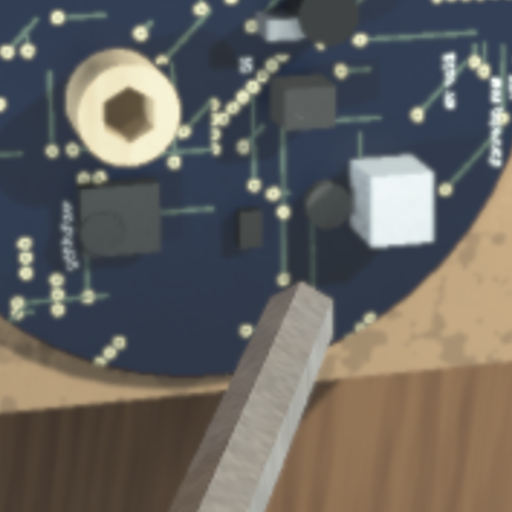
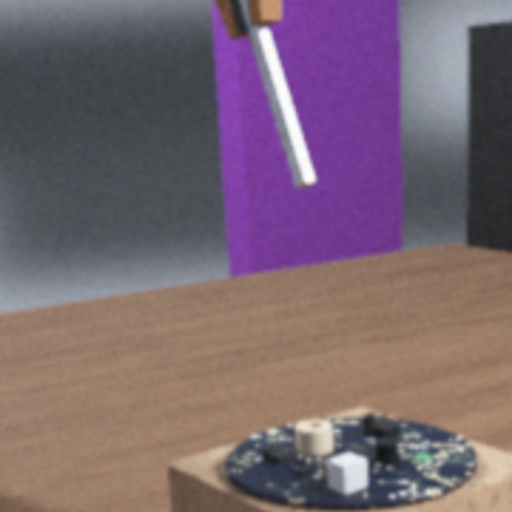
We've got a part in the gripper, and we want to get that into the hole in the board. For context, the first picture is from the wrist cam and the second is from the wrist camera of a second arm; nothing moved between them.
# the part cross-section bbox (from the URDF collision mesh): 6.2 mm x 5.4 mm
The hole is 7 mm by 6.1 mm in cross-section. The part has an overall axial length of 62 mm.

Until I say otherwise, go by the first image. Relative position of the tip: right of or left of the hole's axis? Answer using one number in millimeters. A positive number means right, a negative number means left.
0.0
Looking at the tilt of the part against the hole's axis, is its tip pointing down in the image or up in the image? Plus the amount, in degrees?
Up, 1.0 degrees
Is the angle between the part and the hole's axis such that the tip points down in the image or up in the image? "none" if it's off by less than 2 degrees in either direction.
none
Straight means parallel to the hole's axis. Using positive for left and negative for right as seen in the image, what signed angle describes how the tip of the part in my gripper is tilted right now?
-23.1°
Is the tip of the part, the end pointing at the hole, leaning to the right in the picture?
Yes
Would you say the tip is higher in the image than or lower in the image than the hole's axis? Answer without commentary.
Higher
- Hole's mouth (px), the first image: x=129, y=115
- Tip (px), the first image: x=302, y=314
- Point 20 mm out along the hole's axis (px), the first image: x=164, y=157
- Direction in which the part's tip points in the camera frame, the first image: [0.13, -0.28, 0.95]
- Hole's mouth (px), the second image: x=313, y=425
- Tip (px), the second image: x=305, y=185
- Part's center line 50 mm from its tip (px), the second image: x=258, y=32
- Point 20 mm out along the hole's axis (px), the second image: x=311, y=367
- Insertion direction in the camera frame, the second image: [0.06, 0.95, 0.31]
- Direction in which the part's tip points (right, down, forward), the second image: [0.29, 0.96, -0.02]
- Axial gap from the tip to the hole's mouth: 78.0 mm
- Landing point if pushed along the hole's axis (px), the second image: x=315, y=425
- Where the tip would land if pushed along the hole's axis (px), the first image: x=129, y=109
